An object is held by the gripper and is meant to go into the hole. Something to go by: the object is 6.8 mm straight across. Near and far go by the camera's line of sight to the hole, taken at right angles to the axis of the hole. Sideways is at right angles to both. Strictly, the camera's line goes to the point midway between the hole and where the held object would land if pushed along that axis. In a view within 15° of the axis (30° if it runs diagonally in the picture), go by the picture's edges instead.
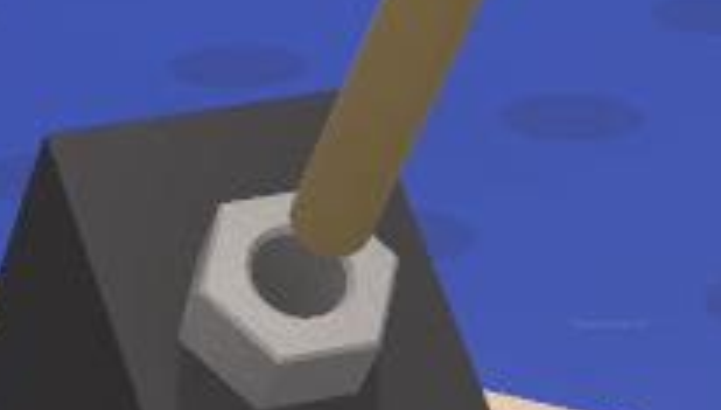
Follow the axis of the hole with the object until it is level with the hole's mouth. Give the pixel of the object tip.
(306,274)

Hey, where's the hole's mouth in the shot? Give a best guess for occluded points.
(300,272)

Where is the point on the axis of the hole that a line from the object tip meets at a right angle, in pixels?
(324,219)

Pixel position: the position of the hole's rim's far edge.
(317,235)

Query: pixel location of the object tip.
(330,221)

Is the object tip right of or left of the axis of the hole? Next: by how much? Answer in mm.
Right, 0.5 mm

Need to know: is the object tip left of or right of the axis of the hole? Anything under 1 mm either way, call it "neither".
neither

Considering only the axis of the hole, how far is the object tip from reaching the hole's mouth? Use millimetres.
8.0 mm

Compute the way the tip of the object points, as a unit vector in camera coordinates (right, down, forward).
[-0.23, 0.55, 0.80]

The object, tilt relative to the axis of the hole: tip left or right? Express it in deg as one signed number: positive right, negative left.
0.0
